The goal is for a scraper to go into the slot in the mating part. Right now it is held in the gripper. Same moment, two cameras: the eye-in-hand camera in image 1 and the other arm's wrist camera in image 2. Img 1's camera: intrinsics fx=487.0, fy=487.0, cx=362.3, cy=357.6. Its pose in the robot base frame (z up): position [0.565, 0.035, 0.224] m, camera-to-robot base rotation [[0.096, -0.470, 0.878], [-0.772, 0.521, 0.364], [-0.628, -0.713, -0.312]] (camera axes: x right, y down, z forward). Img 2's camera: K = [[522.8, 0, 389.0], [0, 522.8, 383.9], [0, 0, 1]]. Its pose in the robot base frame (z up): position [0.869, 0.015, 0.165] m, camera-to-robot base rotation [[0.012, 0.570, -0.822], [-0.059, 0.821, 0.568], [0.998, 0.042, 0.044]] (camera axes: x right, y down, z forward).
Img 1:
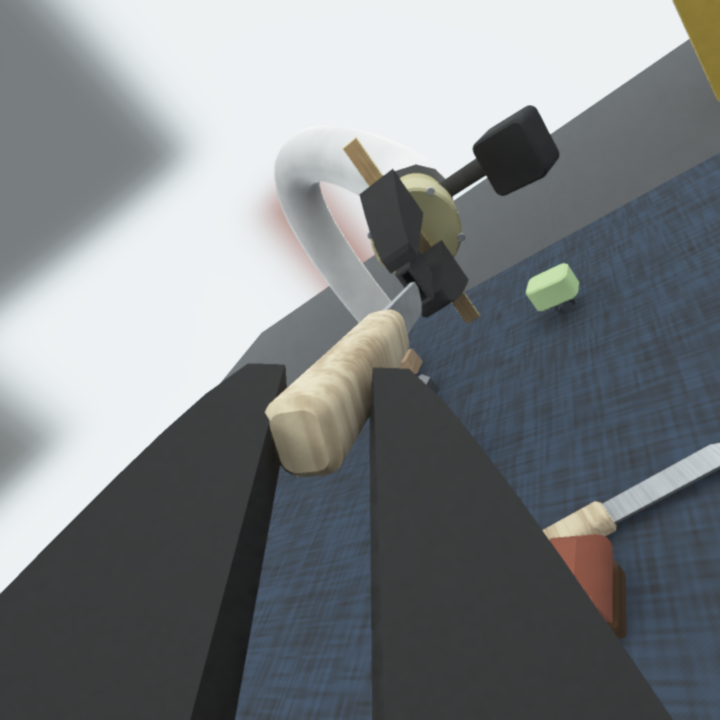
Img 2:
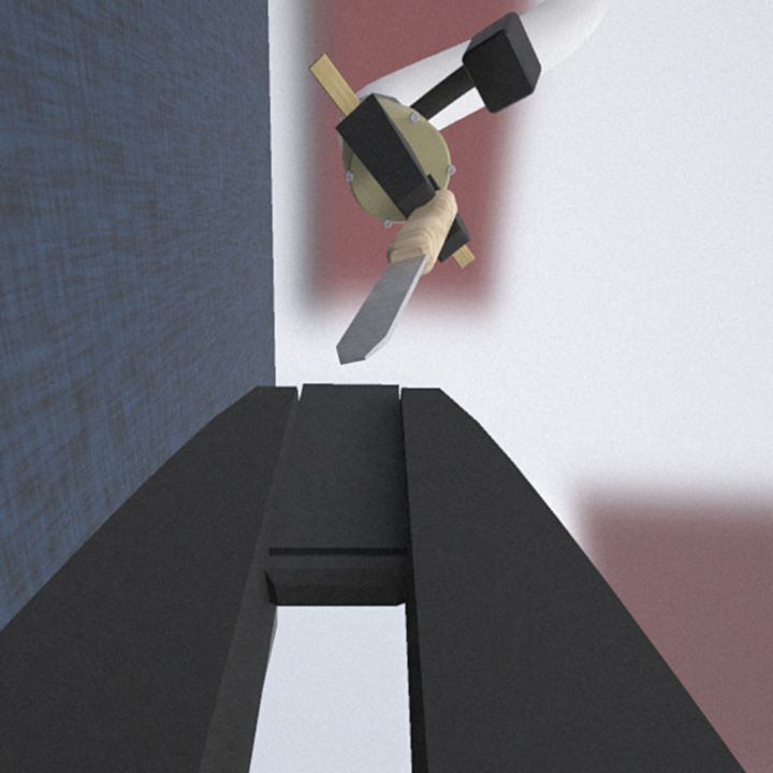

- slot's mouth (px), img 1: (414, 287)
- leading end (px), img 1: (418, 294)
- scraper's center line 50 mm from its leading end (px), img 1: (397, 320)
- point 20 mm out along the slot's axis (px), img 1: (414, 303)
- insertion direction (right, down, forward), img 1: [0.09, -0.47, 0.88]
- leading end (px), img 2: (352, 361)
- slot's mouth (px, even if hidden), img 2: (351, 398)
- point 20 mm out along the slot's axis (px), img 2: (354, 349)
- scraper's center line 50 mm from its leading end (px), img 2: (397, 280)
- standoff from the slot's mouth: 12 mm
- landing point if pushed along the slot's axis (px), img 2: (350, 391)
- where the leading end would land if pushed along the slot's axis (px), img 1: (418, 285)

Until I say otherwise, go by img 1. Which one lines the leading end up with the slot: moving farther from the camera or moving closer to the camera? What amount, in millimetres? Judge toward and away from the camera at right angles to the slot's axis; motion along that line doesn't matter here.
farther, 1 mm

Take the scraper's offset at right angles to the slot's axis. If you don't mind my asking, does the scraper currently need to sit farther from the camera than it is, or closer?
farther

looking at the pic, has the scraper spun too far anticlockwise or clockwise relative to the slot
clockwise

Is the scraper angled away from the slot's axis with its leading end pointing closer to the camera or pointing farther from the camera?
farther

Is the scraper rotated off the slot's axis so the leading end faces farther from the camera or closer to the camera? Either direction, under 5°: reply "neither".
farther

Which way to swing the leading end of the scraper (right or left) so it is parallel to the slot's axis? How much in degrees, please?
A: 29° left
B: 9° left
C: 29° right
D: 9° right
B

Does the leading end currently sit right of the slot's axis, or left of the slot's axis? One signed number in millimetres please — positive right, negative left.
2

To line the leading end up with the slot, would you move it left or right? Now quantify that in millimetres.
left, 2 mm

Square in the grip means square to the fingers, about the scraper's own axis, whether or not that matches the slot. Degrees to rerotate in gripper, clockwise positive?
+17°

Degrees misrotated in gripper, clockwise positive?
-17°
